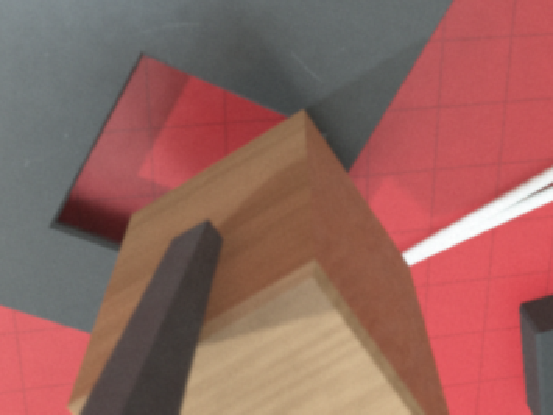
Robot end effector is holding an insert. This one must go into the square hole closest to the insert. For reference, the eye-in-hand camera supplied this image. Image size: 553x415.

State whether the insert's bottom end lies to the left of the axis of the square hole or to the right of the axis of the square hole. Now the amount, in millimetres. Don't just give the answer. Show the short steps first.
Tip at (273, 236), square hole at (190, 179)
Gap along the axis ≈ 15.5 mm
Pushed straight in, it lands at (261, 194)
Its miss has a component of 67.3 px right
Scale that way ≈ 5.05 px/mm
Offset = 67.3 / 5.05 = 13.3 mm
Answer: 13.3 mm right
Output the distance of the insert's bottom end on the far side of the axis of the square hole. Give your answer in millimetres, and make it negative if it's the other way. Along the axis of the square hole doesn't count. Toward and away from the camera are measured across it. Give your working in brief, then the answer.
Tip at (273, 236), square hole at (190, 179)
Gap along the axis ≈ 15.5 mm
Pushed straight in, it lands at (261, 194)
Its miss has a component of 29.8 px to the far side
Scale that way ≈ 4.36 px/mm
Offset = 29.8 / 4.36 = 6.8 mm
Answer: 6.8
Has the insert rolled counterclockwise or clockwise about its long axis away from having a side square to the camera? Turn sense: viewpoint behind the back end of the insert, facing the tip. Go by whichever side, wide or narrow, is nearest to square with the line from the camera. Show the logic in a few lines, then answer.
Across its tip, its midline runs from (196, 282) to (351, 189)
Square to the camera, that would run from (179, 236) to (365, 236)
So it's rolled about 34° counterclockwise
Answer: Counterclockwise
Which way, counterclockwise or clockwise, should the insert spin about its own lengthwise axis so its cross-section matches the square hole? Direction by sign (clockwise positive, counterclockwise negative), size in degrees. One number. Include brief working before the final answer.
Across its tip, its midline runs from (196, 282) to (351, 189)
Matched to the square hole, that would run from (229, 309) to (318, 160)
So it's rolled about 29° clockwise
Answer: -29
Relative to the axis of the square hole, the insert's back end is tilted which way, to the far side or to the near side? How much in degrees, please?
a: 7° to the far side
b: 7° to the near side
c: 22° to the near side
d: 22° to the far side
b
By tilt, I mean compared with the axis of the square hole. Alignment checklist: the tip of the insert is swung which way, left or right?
right
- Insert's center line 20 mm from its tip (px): (272, 294)
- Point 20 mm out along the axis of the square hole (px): (197, 234)
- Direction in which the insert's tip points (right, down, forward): [-0.05, -0.27, 0.96]
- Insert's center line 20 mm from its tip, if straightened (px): (290, 302)
